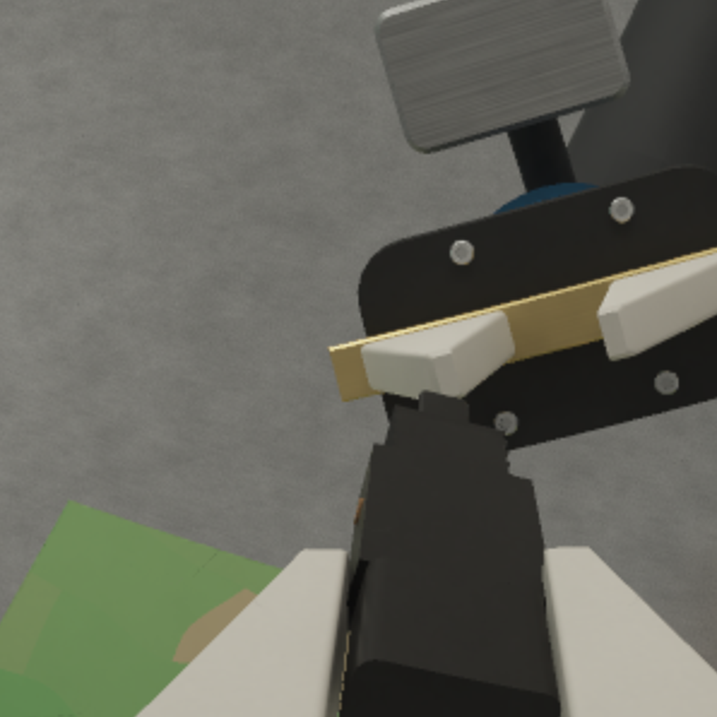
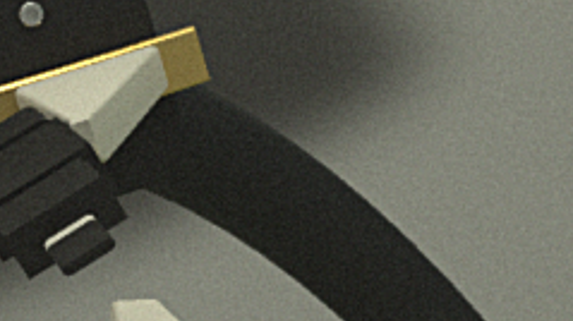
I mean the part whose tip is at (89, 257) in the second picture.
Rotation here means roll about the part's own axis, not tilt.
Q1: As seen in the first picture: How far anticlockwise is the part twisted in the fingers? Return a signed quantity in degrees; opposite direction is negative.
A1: -15
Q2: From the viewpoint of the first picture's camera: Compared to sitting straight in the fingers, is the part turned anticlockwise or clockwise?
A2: clockwise
